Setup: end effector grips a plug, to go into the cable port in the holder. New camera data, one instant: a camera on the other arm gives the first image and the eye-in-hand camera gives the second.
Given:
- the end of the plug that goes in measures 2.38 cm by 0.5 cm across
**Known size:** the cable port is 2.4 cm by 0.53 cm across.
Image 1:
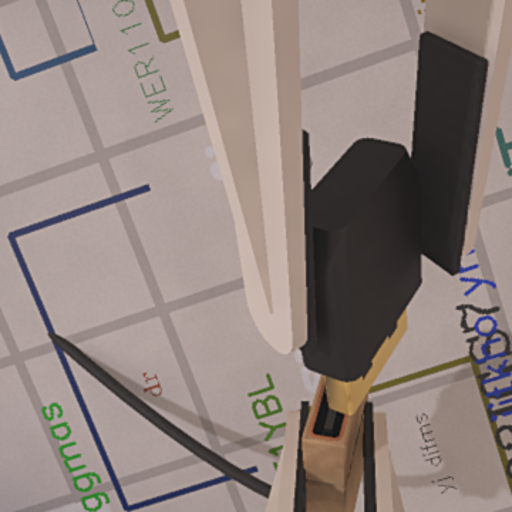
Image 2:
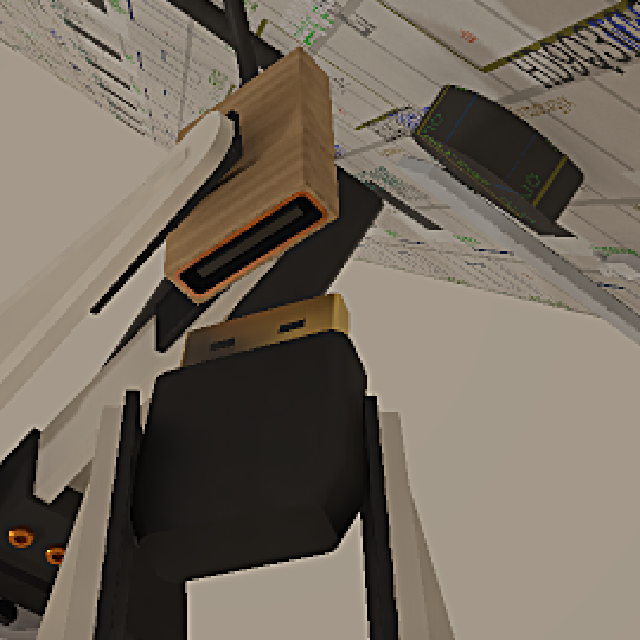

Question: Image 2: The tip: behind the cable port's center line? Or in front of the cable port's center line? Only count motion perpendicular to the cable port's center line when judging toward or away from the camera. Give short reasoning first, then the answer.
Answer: Image 2: tip at (266, 324), cable port at (249, 246)
Image 1: tip at (370, 366), cable port at (338, 388)
Let g be the gap along the axis, d the offset away from image 2's camera, and s the offset to the right in image 2
s ≈ 2.7 mm
In image 2 it looks 11.0 mm out along the axis: 0.62 g + 0.79 d - 0.01 s = 11.0
In image 1 it looks 4.1 mm out along the axis: 0.65 g - 0.6 d + 0.47 s = 4.1
Solving: g = 10.0 mm, d = 6.1 mm
Final answer: behind

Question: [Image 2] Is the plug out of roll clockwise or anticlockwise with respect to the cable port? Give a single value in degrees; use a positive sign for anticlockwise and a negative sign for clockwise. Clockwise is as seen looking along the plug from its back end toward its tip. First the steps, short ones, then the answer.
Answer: Across its tip, its midline runs from (191, 344) to (345, 303)
Matched to the cable port, that would run from (204, 360) to (333, 285)
So it's rolled about 17° clockwise
Final answer: -17

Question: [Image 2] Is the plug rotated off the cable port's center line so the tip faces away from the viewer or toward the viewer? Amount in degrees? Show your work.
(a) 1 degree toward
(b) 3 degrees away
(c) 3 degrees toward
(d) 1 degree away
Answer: If it were straight, the plug would be seen about 42° from end-on
It's seen about 39° from end-on
Its back end leans 42 - 39 = 3° toward the viewer, so its tip points away from the viewer
Final answer: b

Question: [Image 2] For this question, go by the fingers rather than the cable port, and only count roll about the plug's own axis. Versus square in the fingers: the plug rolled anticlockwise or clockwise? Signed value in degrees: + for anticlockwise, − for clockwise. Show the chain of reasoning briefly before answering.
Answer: Across its tip, its midline runs from (191, 344) to (345, 303)
Square in the fingers, that would run from (184, 318) to (350, 330)
So it's rolled about 23° anticlockwise
Final answer: 23

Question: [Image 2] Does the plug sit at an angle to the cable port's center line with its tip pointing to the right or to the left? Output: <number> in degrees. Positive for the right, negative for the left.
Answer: 5

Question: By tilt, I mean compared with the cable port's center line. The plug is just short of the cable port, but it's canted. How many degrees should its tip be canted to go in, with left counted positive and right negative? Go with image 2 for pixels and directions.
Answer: +5°

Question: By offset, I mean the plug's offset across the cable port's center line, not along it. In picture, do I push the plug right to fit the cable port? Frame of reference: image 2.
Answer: No

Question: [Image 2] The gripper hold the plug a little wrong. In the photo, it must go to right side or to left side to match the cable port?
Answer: Left side

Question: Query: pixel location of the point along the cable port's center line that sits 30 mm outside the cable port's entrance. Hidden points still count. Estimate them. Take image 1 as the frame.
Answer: (336, 272)

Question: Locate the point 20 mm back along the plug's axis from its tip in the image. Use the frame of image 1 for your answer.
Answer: (361, 286)

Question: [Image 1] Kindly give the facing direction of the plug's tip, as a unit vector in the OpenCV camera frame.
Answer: [0.10, 0.70, 0.70]

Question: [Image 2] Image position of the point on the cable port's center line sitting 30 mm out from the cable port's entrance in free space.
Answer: (246, 391)

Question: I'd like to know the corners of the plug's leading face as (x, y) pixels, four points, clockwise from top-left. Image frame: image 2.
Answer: (184, 331), (339, 289), (351, 316), (198, 356)

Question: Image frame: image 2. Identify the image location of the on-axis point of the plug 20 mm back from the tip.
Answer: (254, 420)

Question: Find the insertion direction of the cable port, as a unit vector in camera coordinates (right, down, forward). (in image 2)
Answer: [0.04, -0.62, 0.78]

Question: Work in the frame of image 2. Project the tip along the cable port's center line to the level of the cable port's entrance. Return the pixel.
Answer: (267, 279)

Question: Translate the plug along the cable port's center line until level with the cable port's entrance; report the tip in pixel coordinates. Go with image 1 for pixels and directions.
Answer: (368, 400)

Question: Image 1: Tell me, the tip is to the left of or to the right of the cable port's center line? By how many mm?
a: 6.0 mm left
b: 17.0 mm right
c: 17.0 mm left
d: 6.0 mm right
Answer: d
